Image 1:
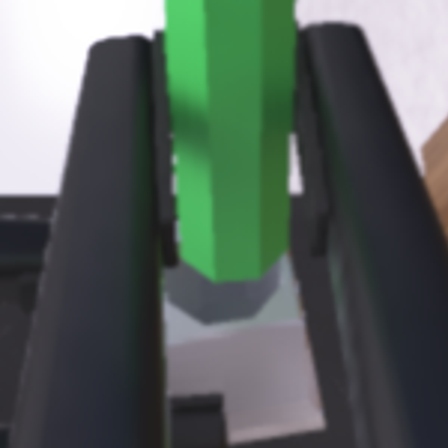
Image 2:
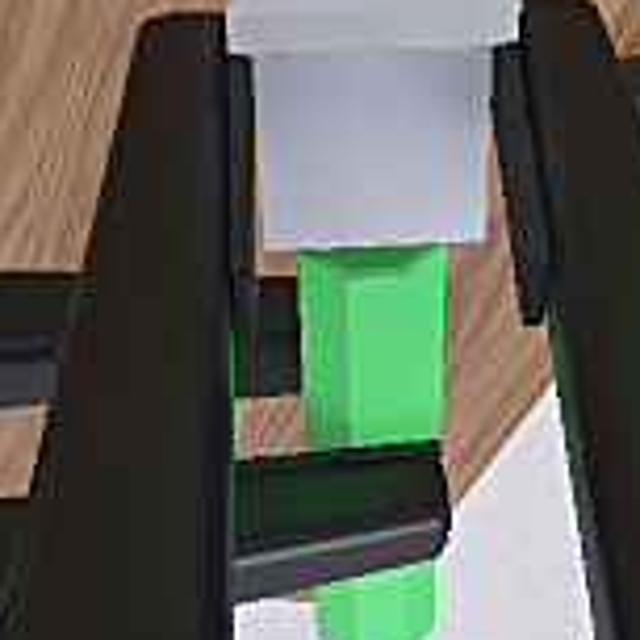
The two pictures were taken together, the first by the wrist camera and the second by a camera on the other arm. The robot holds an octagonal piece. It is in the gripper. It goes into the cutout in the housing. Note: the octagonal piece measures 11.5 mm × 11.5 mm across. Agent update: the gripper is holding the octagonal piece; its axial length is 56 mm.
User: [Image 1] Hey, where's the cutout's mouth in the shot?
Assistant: (221, 271)

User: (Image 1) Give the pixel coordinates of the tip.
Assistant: (233, 238)

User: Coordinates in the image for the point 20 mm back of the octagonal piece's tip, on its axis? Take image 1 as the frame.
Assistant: (230, 118)

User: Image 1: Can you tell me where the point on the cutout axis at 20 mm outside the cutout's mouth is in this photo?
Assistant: (206, 160)

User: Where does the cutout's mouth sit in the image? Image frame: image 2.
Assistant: (369, 177)

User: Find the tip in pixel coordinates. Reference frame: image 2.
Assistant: (369, 219)

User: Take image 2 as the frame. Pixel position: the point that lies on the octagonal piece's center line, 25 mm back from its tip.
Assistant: (371, 418)

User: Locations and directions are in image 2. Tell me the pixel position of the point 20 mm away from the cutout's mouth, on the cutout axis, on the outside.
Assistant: (372, 359)

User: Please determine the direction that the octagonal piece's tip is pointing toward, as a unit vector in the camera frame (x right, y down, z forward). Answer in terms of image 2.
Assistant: [-0.01, -0.78, -0.62]

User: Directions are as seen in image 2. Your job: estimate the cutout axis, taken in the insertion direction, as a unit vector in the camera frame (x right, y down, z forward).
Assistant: [-0.01, -0.82, -0.57]

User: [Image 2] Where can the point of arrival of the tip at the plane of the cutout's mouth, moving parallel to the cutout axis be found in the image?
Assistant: (368, 162)

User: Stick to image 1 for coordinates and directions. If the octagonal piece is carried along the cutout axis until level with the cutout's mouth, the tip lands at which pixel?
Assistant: (237, 268)

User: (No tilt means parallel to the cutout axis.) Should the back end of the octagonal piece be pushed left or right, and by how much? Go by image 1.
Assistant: Left, 3°

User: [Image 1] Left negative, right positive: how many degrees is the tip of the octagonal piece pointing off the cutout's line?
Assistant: -3°

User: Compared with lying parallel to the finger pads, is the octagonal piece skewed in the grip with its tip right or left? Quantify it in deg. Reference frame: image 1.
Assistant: 0 degrees

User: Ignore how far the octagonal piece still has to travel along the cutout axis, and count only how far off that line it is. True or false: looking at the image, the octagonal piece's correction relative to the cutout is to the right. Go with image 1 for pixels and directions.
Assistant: False

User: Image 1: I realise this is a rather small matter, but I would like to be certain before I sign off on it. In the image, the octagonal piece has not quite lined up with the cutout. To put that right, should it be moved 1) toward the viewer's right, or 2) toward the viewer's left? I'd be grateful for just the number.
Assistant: 2

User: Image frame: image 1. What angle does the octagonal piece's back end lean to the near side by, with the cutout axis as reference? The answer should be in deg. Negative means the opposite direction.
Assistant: 0

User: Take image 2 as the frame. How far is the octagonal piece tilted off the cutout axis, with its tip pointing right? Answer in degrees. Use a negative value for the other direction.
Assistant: 0
